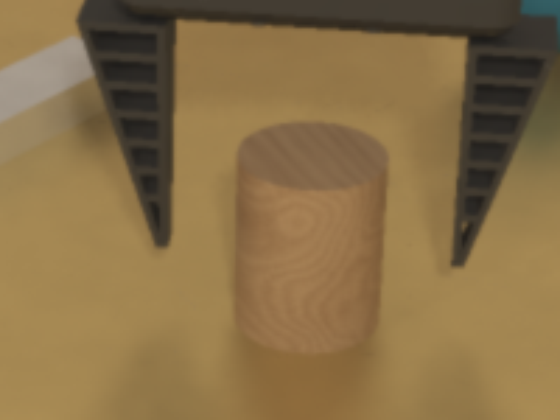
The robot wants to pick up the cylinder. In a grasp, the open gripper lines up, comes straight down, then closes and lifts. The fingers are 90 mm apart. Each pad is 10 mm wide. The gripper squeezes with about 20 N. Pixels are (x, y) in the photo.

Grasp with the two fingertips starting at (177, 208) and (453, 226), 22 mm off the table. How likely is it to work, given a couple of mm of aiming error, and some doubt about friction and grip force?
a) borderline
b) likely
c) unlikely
c
